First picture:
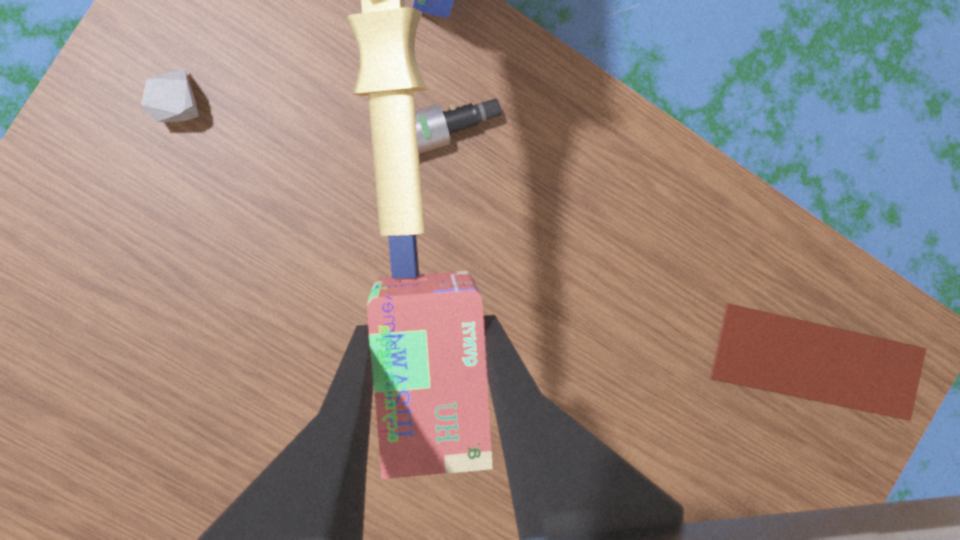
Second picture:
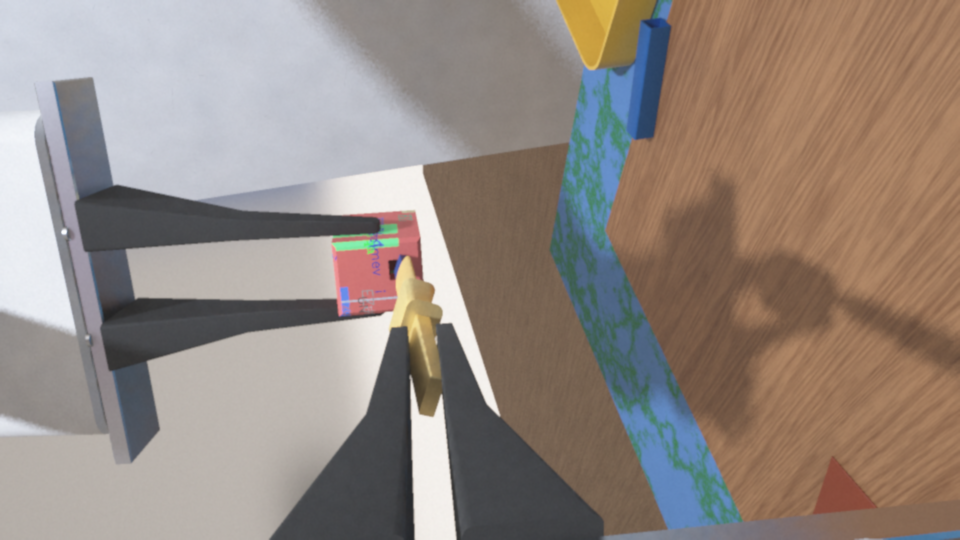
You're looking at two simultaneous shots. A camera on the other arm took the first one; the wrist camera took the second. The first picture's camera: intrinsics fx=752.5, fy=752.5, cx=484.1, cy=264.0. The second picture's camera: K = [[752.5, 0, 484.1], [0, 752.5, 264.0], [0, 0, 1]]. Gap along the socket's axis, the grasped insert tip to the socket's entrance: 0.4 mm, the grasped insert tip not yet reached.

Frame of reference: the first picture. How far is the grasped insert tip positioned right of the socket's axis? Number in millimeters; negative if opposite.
-2
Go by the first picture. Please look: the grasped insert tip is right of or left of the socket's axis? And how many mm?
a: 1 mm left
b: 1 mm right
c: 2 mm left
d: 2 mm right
c
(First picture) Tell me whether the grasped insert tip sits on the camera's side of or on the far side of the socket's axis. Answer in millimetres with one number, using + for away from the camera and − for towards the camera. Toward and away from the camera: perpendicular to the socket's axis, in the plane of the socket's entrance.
2
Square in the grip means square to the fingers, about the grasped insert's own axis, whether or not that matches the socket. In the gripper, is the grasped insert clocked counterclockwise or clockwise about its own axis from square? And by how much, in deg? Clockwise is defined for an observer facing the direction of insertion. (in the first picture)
clockwise, 21°
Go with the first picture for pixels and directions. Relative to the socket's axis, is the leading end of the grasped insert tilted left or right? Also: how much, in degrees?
0°
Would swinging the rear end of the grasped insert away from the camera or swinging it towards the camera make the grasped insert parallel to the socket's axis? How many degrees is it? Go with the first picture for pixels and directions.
towards, 2°
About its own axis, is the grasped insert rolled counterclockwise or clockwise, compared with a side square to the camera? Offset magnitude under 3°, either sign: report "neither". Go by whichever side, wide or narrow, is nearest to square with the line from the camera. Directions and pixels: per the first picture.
clockwise
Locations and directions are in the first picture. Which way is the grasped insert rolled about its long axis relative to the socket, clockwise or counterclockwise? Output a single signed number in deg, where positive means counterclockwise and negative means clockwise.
-21
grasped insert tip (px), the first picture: (405, 277)
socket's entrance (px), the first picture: (414, 280)
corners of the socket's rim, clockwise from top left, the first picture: (399, 280), (428, 277), (428, 280), (399, 282)
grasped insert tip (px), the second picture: (401, 263)
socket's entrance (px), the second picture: (394, 270)
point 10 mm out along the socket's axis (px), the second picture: (394, 280)
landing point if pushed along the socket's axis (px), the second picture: (401, 263)
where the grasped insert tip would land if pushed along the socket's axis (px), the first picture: (405, 279)
